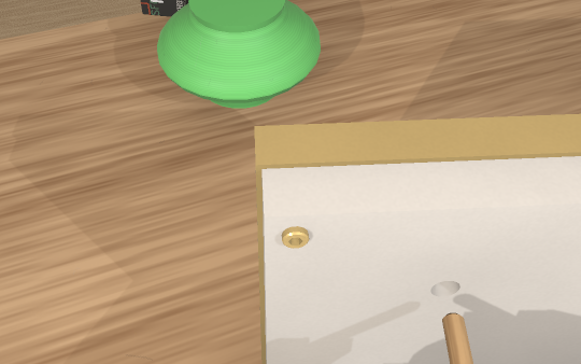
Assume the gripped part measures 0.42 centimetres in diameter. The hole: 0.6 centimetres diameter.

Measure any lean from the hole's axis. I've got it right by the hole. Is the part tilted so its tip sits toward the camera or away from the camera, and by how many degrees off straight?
Tip away from the camera, 6°

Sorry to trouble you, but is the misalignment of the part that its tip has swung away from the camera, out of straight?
Yes

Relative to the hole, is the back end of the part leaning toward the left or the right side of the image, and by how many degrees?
Toward the left side, 5 degrees

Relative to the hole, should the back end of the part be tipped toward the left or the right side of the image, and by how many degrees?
Toward the right side, 5 degrees

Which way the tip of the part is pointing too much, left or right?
It points too much to the right.

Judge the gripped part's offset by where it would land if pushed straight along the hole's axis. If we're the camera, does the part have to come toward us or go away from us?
toward us

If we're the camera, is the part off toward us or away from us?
away from us
